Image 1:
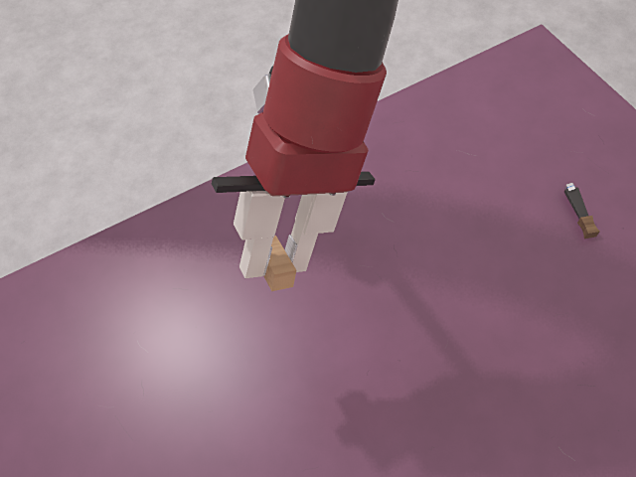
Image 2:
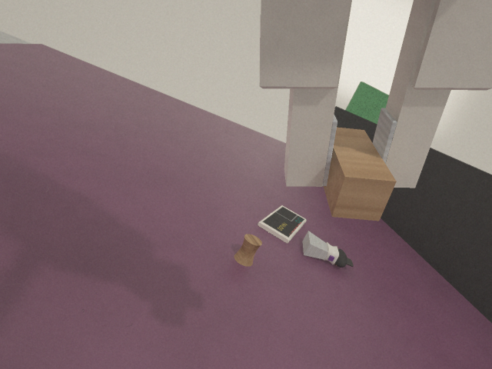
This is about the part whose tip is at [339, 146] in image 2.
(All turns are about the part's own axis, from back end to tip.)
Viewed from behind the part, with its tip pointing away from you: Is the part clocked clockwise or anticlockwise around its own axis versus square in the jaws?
clockwise
